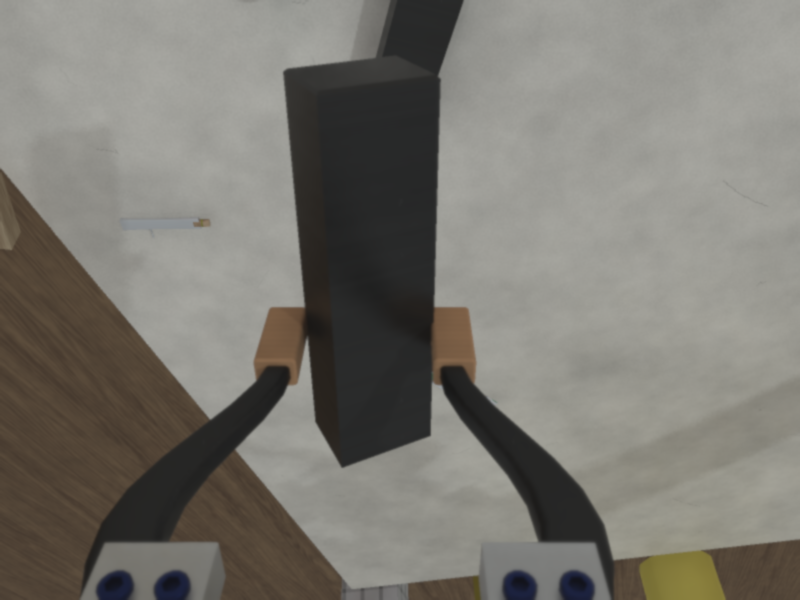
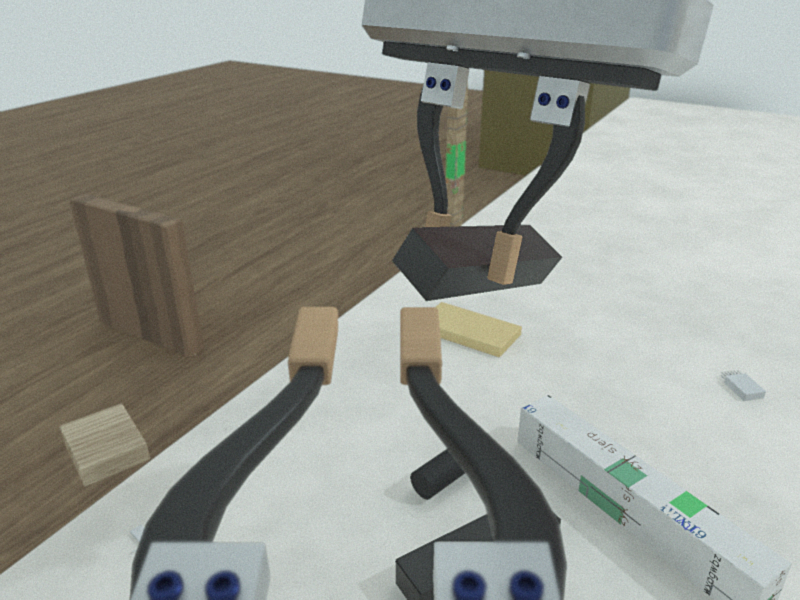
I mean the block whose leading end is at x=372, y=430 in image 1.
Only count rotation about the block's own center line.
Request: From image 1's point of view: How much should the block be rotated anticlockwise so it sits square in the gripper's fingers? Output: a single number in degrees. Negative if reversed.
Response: -26.8
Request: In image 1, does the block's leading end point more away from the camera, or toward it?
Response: Away
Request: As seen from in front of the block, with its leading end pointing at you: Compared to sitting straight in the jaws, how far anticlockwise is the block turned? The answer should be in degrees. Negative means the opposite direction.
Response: -26.8
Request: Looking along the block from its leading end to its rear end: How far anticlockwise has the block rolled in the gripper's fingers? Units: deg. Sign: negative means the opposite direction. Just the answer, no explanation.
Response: -26.8
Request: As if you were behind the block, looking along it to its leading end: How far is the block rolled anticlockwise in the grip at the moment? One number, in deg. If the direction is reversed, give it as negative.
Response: 26.8
